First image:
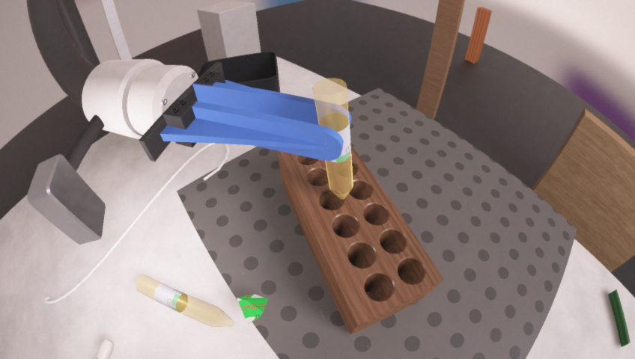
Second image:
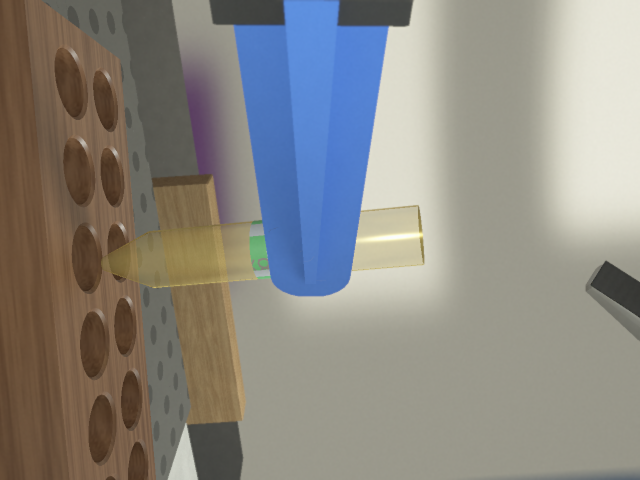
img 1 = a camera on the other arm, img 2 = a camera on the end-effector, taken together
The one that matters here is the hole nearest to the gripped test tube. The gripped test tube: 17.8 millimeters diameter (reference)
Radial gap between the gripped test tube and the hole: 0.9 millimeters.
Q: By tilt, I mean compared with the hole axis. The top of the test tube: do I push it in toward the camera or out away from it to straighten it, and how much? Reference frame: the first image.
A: Out away from the camera, 2 degrees
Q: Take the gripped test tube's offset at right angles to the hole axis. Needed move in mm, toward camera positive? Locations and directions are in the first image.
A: 1.6 mm
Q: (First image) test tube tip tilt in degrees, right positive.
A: 7
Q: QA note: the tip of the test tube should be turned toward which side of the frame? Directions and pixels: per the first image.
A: Left
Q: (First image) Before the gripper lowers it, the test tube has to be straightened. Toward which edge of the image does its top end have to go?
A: Right
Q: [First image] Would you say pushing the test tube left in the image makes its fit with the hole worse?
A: No
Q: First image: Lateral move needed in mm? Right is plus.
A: -8.6 mm
